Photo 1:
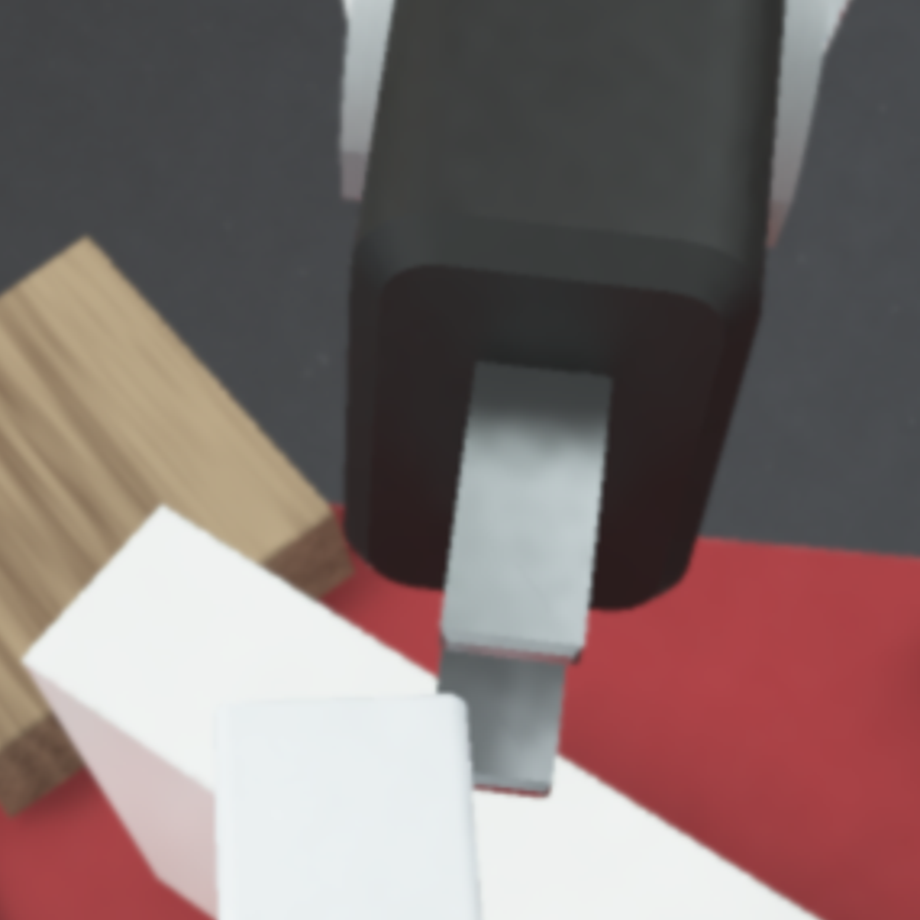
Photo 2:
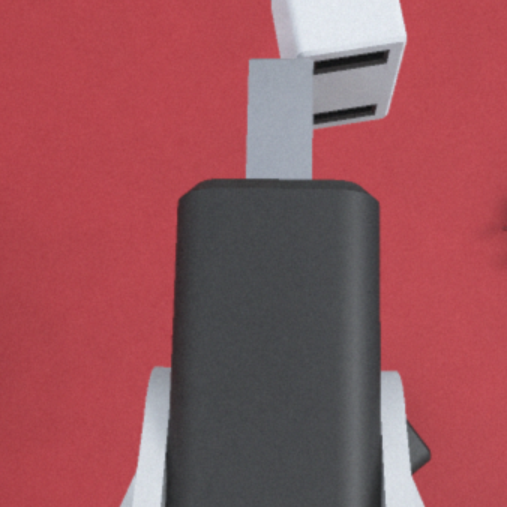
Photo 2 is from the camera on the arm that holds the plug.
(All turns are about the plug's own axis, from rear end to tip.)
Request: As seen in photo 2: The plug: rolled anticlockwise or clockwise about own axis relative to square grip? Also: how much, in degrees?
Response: 0°

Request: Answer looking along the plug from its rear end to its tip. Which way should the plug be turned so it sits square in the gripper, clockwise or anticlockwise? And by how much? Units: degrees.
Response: 0°
